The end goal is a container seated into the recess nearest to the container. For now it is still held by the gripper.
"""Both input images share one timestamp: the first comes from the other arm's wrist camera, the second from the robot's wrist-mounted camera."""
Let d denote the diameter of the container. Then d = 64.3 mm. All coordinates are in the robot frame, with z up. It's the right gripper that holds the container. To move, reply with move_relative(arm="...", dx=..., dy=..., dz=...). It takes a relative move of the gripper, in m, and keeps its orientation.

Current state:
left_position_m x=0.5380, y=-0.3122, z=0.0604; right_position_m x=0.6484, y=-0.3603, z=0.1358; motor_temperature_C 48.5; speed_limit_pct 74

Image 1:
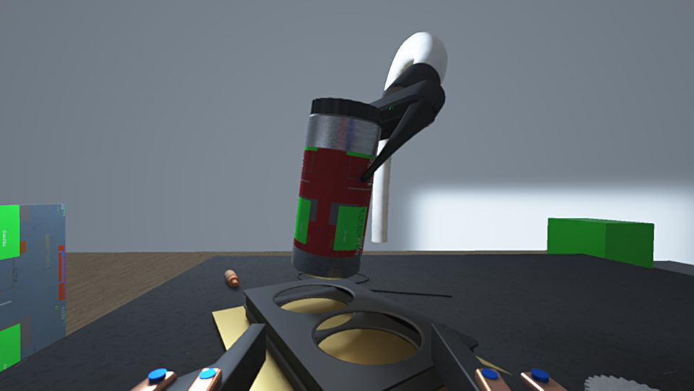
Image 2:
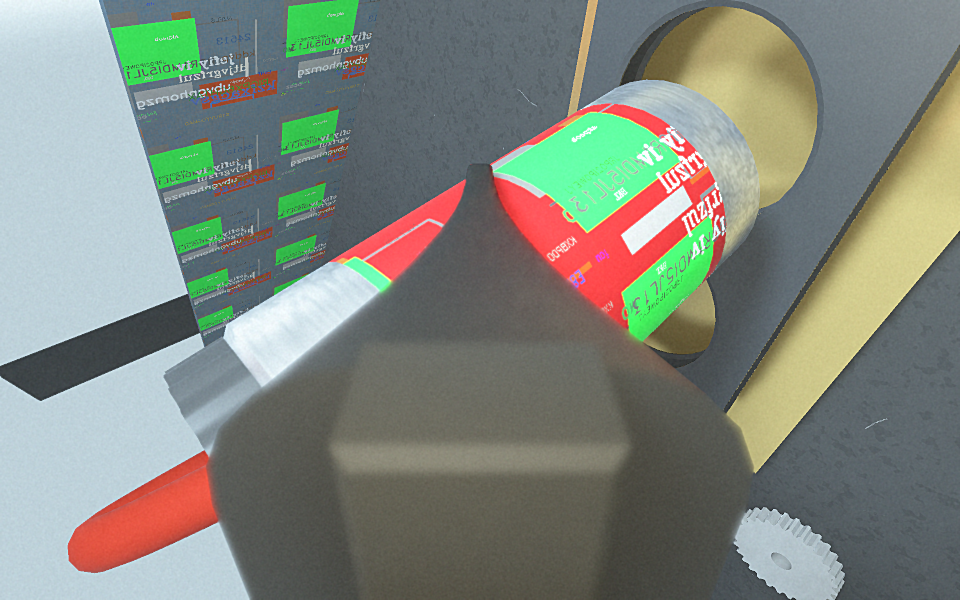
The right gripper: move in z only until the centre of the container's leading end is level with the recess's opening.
move_relative(arm="right", dx=0.0000, dy=0.0000, dz=-0.0292)
